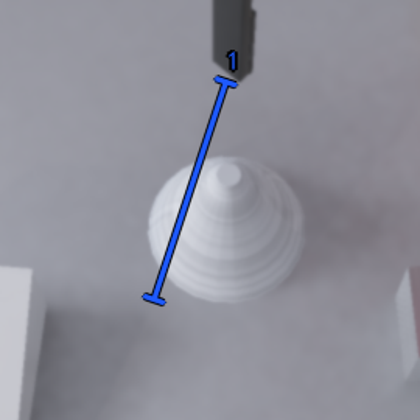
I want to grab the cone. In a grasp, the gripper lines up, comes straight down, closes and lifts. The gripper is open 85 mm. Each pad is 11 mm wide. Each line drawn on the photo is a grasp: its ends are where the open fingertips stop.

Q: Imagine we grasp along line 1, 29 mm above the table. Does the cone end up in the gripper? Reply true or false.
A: false
